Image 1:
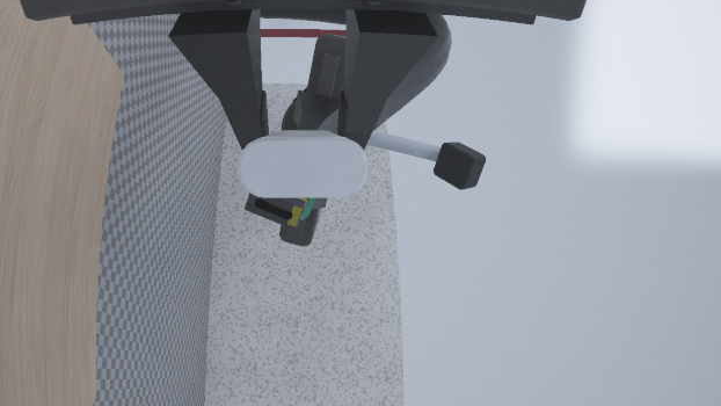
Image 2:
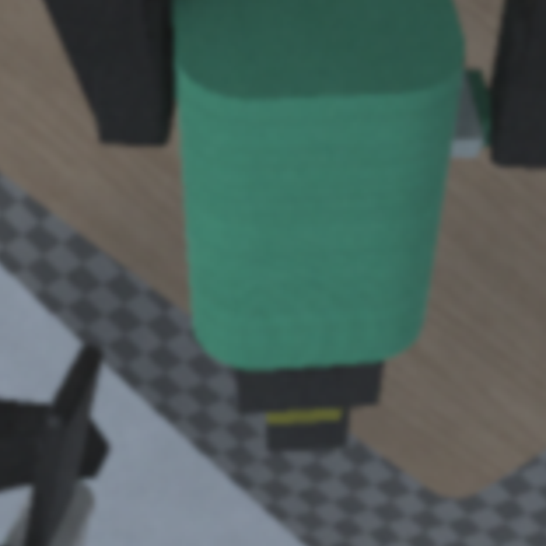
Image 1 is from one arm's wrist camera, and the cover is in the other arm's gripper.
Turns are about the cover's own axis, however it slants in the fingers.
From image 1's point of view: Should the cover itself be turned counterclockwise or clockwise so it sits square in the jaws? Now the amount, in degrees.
8 deg counterclockwise
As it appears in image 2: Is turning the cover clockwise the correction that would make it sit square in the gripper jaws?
yes
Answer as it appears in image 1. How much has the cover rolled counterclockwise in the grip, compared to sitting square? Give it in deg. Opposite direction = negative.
-8
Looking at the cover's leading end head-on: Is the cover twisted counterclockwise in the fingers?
no
